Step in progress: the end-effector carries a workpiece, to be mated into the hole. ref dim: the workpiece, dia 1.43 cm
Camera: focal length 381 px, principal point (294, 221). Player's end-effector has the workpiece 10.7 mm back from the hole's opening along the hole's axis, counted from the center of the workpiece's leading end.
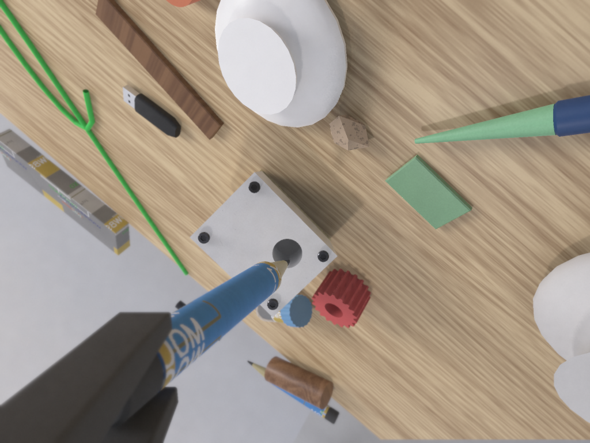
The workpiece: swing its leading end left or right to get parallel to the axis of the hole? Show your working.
Leading end at (288, 261)
50 mm back along its center line: (248, 289)
If it were straight, that would be at (287, 293)
The difference has a component of 38.7 px left
At about 2.6 px/mm, that's 38.7 / 2.6 = 14.9 mm
Its back end leans asin(14.9 / 50) = 17° that way, so its leading end points right
Answer: Left

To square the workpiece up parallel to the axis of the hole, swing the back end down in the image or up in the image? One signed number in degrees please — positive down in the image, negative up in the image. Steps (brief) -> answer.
Leading end at (288, 261)
50 mm back along its center line: (248, 289)
If it were straight, that would be at (287, 293)
The difference has a component of 2.0 px up in the image
At about 2.51 px/mm, that's 2.0 / 2.51 = 0.8 mm
Its back end leans asin(0.8 / 50) = 1° that way, so its leading end points down in the image
Answer: 1

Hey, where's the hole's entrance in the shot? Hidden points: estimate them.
(287, 253)

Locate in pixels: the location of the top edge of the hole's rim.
(287, 238)

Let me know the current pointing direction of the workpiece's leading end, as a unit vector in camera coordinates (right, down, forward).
[0.29, -0.12, 0.95]

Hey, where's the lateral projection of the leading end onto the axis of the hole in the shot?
(287, 258)

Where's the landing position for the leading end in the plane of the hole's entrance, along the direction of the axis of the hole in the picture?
(289, 256)
